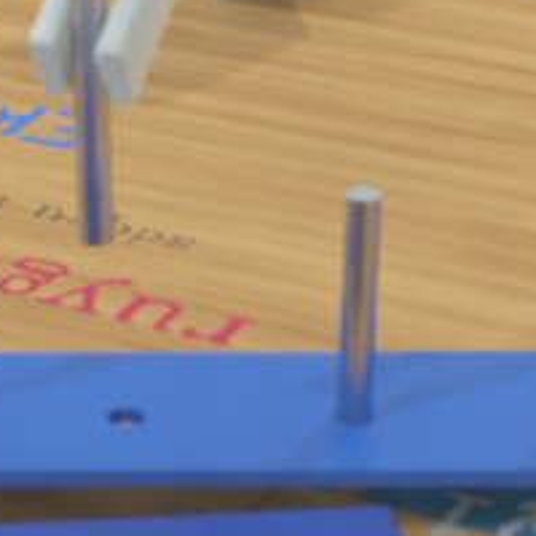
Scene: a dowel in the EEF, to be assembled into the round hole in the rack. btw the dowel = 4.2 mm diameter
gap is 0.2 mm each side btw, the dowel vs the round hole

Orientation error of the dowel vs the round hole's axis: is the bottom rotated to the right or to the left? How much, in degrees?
2 degrees right
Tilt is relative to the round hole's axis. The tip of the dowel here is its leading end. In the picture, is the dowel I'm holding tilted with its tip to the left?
No
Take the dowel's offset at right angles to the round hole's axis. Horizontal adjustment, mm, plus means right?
3.6 mm
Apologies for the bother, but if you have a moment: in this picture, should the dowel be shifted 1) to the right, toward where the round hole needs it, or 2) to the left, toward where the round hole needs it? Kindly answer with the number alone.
1
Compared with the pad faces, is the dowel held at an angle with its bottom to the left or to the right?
Right
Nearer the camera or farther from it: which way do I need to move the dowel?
Farther from it.
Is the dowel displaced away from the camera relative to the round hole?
No
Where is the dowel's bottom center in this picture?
(96, 239)
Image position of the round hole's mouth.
(126, 416)
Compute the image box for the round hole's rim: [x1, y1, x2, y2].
[107, 408, 145, 425]
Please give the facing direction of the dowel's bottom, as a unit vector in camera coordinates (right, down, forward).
[0.07, 0.92, 0.39]
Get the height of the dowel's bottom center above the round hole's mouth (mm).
27.2
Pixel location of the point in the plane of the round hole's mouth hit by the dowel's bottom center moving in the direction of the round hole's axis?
(95, 453)
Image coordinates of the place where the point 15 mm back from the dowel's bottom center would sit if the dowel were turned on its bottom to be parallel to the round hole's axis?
(96, 115)
